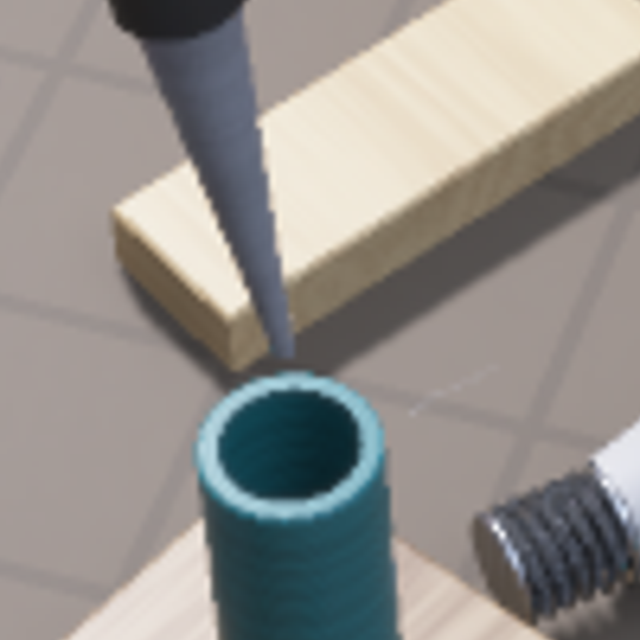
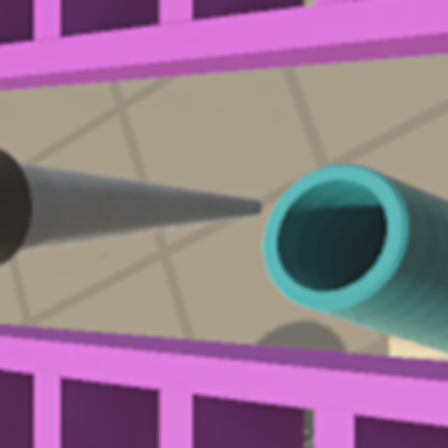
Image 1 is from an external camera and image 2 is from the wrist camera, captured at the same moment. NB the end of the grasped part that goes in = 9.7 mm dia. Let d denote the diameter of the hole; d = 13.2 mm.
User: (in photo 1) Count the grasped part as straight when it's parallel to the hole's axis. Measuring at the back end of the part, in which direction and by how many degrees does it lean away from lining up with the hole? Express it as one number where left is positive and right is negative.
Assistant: +7.9°
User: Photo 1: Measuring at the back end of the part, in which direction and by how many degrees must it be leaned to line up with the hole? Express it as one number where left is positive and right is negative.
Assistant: -7.9°
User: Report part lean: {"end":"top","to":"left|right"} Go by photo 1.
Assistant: {"end":"top","to":"left"}
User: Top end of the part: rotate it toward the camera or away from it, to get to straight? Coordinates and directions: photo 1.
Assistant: Toward
